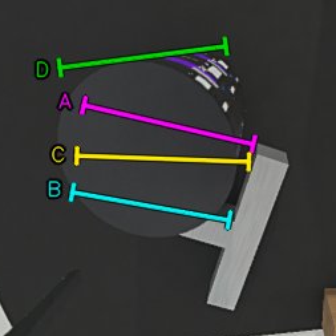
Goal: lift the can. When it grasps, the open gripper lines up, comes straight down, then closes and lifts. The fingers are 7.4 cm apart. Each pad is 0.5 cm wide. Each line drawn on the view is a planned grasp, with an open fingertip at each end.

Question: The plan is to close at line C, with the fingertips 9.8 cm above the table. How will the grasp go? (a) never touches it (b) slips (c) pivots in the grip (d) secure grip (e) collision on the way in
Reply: d
